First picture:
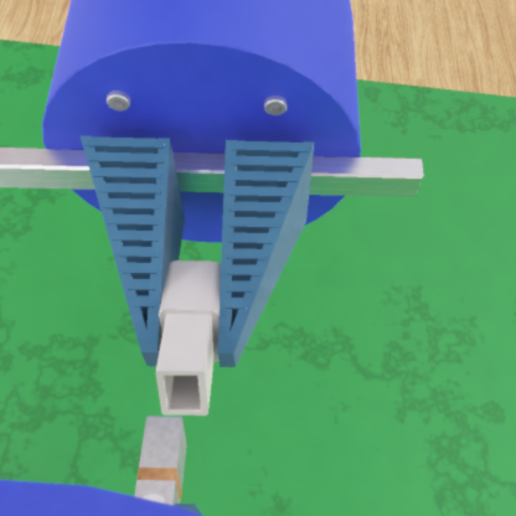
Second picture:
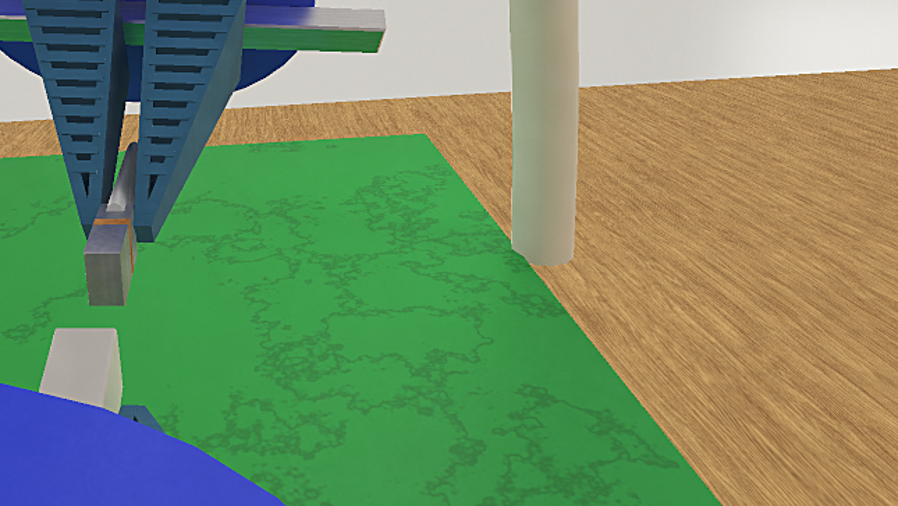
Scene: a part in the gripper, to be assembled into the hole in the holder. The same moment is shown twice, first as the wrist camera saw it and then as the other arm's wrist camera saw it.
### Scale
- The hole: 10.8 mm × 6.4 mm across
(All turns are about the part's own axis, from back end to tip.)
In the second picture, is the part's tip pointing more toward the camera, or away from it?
toward

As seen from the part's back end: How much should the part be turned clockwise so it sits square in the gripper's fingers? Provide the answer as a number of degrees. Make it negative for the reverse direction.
-3
